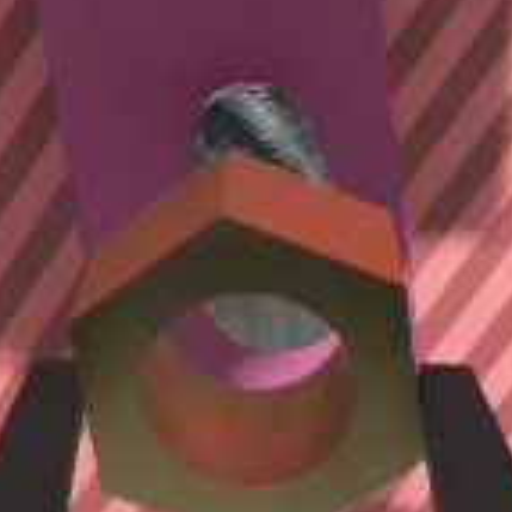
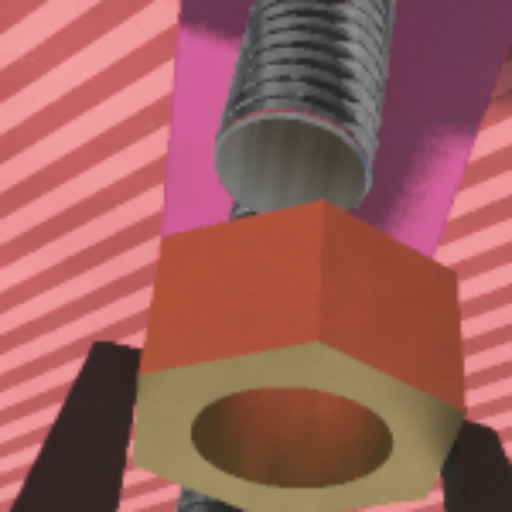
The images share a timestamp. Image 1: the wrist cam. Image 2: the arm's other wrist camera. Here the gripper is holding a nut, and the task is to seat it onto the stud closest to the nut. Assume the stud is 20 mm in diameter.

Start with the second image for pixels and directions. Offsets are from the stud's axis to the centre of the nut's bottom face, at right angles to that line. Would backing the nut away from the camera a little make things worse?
Yes

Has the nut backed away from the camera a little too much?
Yes

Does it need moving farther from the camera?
No.

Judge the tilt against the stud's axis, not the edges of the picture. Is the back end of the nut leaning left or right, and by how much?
Right, 6°

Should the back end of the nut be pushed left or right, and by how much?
Left, 6°

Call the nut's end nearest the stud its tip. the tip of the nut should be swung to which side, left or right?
right

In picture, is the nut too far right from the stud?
Yes

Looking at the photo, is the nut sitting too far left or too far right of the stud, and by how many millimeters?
Too far right, 3.8 mm

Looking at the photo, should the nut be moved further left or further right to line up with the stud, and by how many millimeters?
Further left, 3.8 mm
